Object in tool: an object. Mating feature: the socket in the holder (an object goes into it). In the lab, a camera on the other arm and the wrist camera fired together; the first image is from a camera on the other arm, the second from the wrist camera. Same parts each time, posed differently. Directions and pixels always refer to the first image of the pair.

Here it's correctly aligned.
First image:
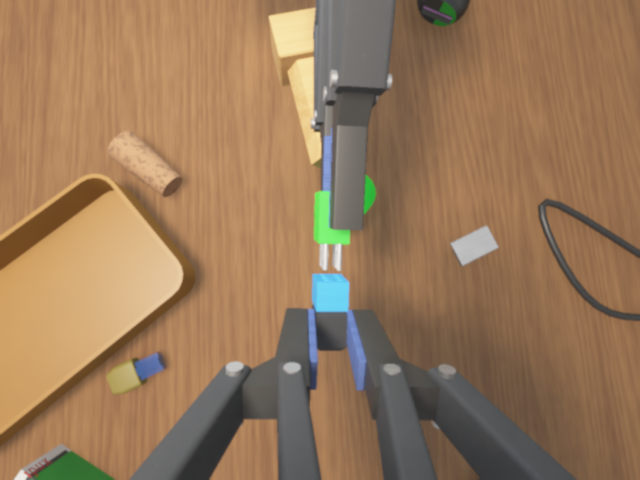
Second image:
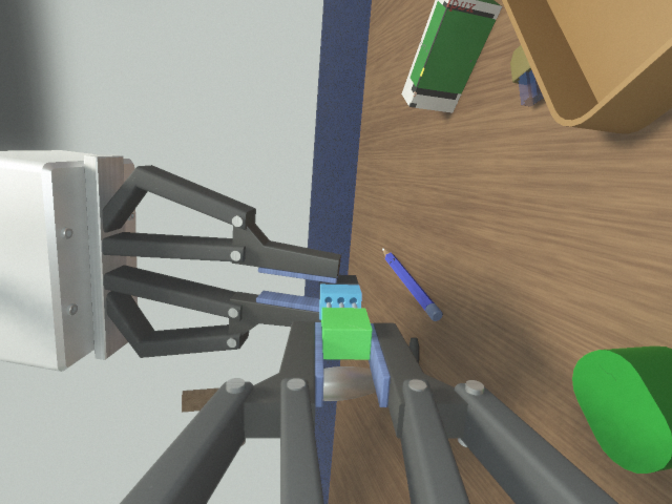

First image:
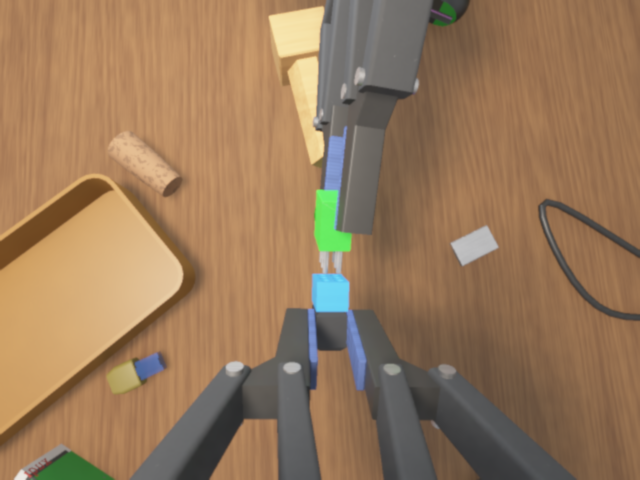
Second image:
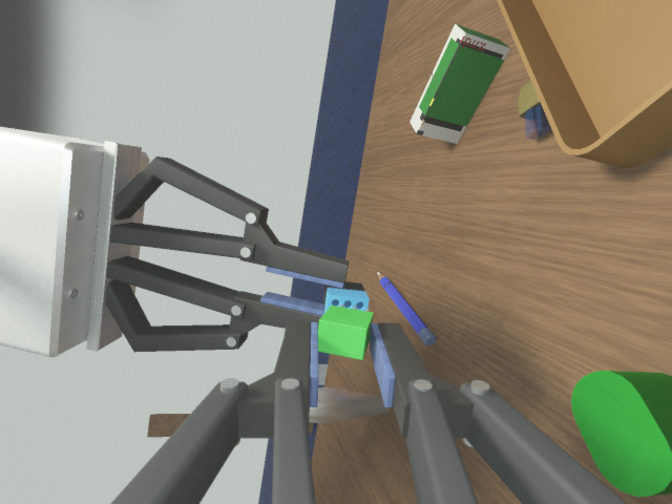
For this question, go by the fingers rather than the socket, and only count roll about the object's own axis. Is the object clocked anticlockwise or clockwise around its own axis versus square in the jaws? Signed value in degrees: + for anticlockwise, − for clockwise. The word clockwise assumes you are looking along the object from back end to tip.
-5
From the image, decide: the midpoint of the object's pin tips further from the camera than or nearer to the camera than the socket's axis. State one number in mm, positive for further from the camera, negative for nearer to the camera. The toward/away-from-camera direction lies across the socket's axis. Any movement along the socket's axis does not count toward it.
+2.7
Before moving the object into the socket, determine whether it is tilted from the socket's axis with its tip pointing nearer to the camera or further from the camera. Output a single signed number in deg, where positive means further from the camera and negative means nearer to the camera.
+16
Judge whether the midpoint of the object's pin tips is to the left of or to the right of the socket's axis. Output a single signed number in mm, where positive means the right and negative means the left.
-0.1
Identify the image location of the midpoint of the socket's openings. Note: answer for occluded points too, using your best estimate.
(329, 277)
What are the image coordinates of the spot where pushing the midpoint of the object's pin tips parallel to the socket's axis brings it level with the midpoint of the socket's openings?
(329, 276)

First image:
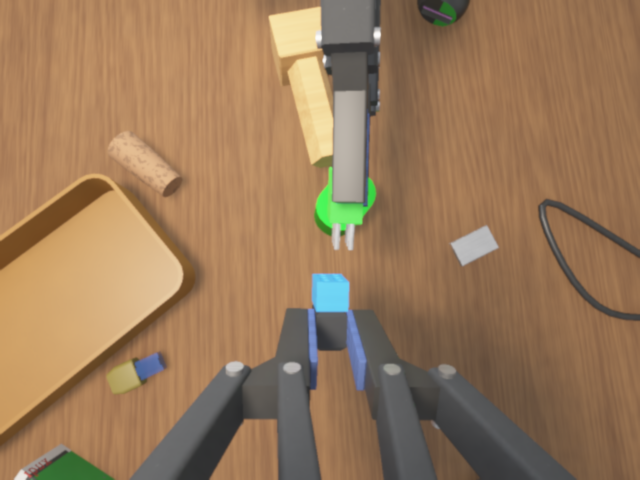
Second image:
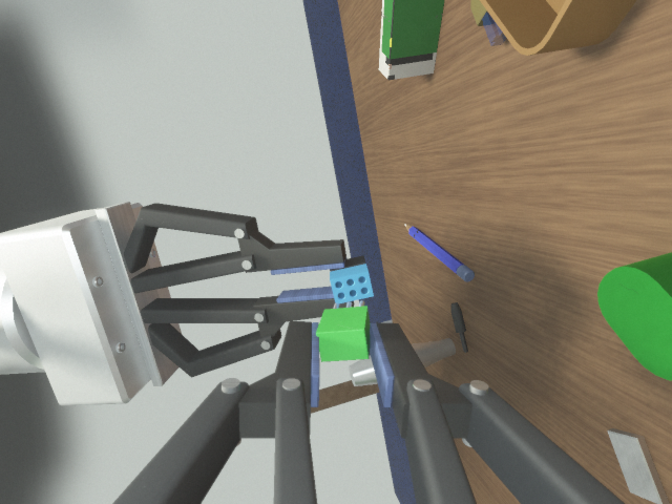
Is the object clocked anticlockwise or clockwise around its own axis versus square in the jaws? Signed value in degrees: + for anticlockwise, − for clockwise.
+11
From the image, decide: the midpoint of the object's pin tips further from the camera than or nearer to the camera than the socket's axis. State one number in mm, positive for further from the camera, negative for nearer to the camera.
-1.4
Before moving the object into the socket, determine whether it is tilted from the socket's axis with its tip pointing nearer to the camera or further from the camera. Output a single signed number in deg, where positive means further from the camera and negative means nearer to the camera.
+8
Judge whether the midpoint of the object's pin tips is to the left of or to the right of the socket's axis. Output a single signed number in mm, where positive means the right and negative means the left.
+4.3
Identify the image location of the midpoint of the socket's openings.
(329, 277)
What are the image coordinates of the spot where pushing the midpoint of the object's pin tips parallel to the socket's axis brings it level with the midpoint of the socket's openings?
(341, 278)
